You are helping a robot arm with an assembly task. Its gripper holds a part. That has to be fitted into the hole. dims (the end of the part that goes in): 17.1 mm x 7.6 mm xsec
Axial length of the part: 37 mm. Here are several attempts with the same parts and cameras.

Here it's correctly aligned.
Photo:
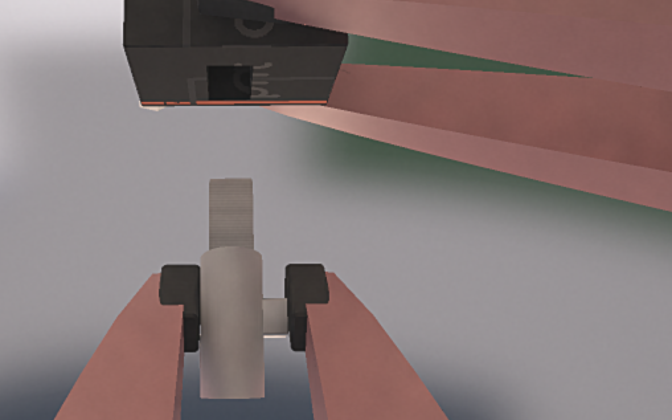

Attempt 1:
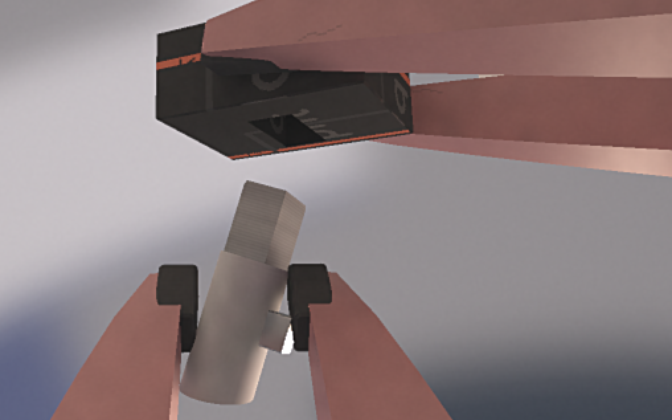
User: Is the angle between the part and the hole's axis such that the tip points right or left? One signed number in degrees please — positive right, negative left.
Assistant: 18
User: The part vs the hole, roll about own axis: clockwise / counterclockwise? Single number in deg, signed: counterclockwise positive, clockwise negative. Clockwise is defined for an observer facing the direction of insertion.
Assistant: -11
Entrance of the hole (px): (288, 131)

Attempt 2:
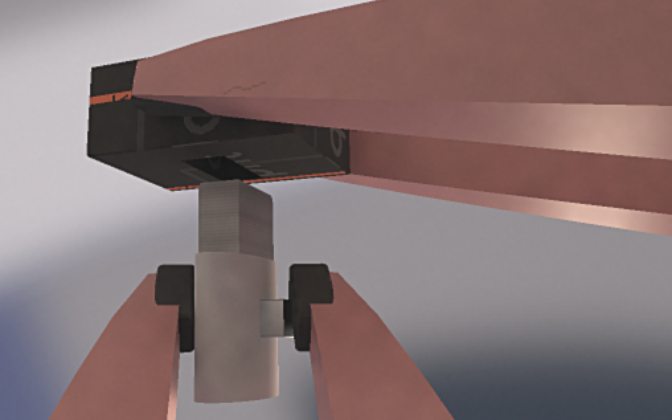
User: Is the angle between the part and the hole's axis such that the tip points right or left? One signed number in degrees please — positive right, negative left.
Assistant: -1
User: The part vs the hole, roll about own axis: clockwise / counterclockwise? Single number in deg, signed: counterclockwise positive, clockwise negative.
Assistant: -2
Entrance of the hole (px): (224, 169)

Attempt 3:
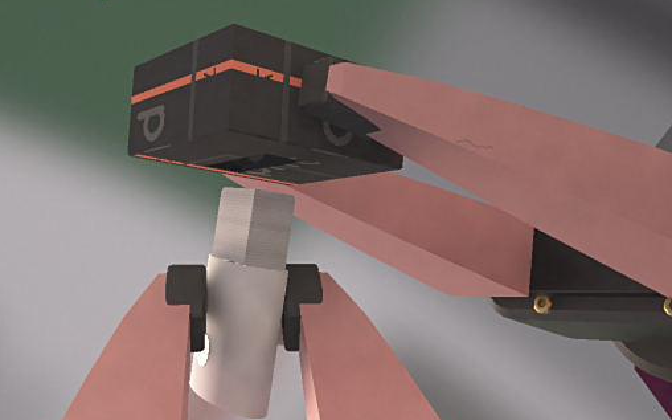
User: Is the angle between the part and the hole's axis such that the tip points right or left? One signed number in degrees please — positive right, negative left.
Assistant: 6
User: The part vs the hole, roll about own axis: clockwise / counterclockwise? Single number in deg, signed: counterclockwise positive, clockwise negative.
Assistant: 16
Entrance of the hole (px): (251, 163)

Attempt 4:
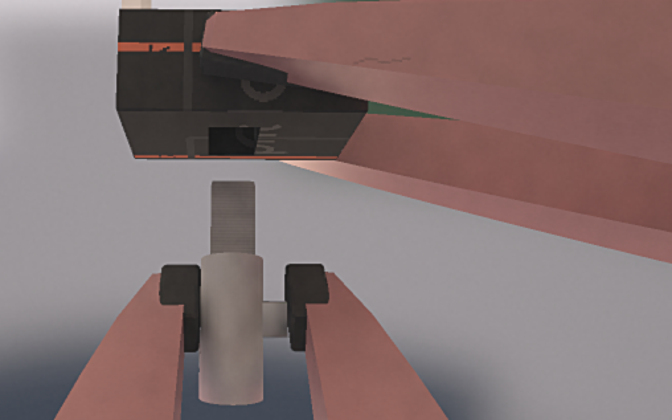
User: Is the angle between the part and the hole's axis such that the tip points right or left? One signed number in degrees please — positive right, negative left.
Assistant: 1
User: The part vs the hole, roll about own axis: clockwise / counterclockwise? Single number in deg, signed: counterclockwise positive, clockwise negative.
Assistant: 1
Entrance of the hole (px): (232, 142)
